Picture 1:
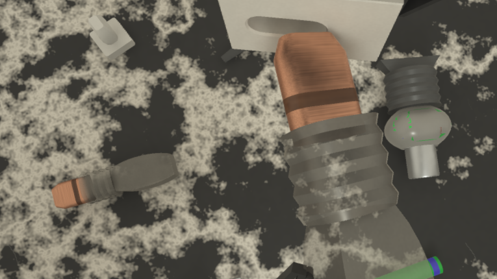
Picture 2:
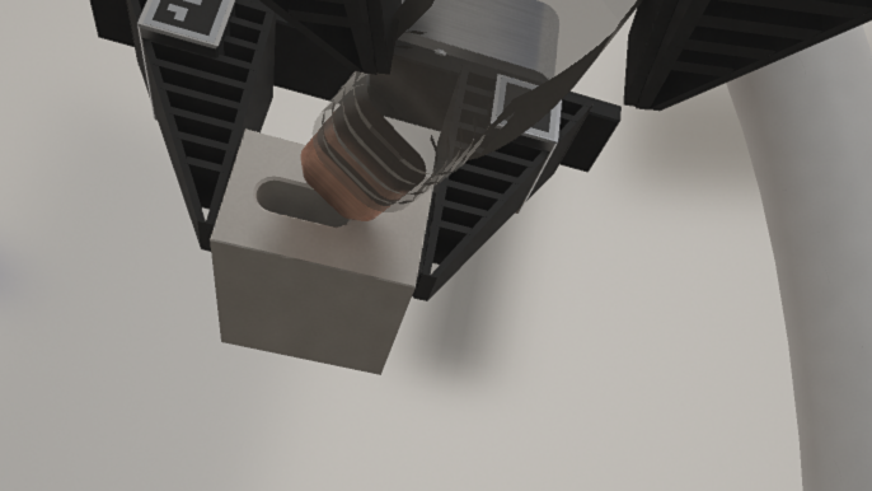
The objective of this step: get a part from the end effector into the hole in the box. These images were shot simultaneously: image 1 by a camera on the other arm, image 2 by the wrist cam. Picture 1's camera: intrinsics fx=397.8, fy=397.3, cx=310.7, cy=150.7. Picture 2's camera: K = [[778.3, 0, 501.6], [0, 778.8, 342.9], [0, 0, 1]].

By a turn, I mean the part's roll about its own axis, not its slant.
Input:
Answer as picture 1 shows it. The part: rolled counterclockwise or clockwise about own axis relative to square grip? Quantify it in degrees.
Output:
28.6° clockwise
